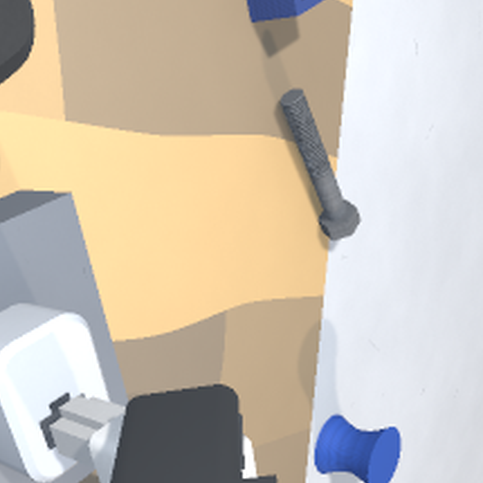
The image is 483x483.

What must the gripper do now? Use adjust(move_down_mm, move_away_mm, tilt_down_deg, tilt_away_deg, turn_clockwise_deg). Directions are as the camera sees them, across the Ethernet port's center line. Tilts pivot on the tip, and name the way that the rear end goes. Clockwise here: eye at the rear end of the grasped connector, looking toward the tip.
adjust(0.0, -0.1, 0, 0, 0)
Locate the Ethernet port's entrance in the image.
[66, 421]
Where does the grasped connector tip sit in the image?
[75, 424]
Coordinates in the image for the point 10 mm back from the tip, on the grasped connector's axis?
[109, 436]
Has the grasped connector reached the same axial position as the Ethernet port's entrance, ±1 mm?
No
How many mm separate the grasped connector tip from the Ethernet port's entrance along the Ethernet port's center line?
3 mm
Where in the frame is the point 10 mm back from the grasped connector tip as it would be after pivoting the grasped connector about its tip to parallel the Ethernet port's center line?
[109, 436]
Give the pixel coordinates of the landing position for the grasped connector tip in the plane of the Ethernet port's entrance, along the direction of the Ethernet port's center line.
[66, 421]
